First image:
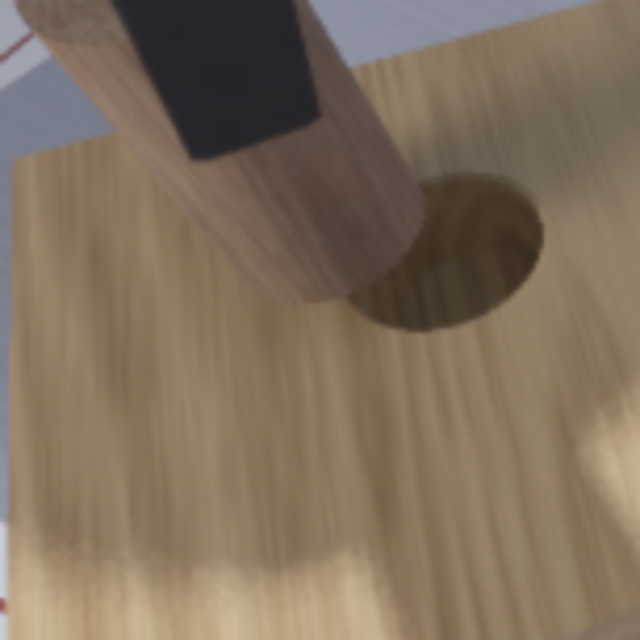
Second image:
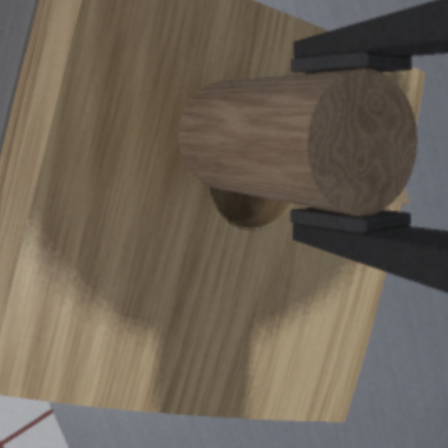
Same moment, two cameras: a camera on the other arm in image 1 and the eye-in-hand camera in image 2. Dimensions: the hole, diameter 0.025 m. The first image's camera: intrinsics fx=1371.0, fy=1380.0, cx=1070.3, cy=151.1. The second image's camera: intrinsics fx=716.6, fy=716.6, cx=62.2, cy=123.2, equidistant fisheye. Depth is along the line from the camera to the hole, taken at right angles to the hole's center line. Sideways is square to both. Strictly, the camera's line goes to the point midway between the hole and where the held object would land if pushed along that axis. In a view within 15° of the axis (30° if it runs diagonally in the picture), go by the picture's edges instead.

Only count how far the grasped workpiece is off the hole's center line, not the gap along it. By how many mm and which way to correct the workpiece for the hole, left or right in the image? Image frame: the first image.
10.9 mm right
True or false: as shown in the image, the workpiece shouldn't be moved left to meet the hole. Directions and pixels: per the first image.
True
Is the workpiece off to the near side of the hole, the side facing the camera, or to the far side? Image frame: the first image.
far
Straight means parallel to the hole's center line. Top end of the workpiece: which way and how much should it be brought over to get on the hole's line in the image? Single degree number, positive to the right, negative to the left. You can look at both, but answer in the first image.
3°
